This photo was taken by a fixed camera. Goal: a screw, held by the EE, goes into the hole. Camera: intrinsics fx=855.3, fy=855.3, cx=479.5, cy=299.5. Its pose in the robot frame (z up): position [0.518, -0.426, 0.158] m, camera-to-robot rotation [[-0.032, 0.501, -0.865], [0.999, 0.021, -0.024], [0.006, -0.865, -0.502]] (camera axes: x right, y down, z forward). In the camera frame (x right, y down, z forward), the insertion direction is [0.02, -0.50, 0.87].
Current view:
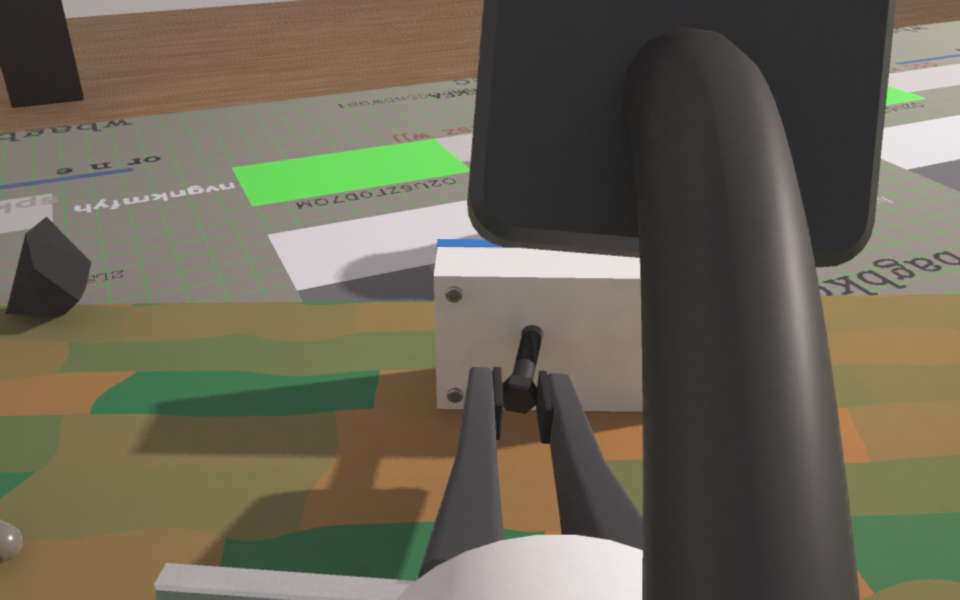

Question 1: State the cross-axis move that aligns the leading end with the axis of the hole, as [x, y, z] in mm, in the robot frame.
[0.0, 0.2, 0.0]
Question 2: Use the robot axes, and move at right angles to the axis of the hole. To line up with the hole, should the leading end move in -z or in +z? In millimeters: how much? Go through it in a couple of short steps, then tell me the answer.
Move right ≈ 0.2 mm, along [-0.01, 1.00, 0.09]
Move away from the camera ≈ 0.0 mm, along [0.00, 0.09, -1.00]
z: 0.2 × 0.09 + 0.0 × -1.0 = 0.0 mm
Answer: 0.0 mm
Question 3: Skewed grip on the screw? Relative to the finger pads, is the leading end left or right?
Right
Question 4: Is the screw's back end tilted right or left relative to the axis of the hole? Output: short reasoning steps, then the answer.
Leading end at [531, 337]
20 mm back along its center line: [521, 382]
If it were straight, that would be at [534, 378]
The difference has a component of 13.3 px left
At about 3.79 px/mm, that's 13.3 / 3.79 = 3.5 mm
Its back end leans asin(3.5 / 20) = 10° that way, so its leading end points right
Answer: Left
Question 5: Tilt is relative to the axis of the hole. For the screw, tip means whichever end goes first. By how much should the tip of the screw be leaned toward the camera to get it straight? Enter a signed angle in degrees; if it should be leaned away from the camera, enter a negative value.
-3°
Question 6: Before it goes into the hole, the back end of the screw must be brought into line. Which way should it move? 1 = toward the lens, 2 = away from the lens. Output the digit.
1
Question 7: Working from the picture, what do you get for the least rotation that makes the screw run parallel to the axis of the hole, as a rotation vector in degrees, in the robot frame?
[0, -4, 10]
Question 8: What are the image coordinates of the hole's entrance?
[532, 334]
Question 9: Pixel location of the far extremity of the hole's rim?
[532, 344]
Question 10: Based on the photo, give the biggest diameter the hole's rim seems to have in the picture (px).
23
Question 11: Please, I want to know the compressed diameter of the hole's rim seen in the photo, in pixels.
19
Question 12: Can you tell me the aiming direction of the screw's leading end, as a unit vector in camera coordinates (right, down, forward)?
[0.19, -0.55, 0.81]
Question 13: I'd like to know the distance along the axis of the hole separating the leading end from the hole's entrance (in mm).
1.7
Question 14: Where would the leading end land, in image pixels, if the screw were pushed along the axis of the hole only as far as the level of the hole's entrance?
[531, 334]
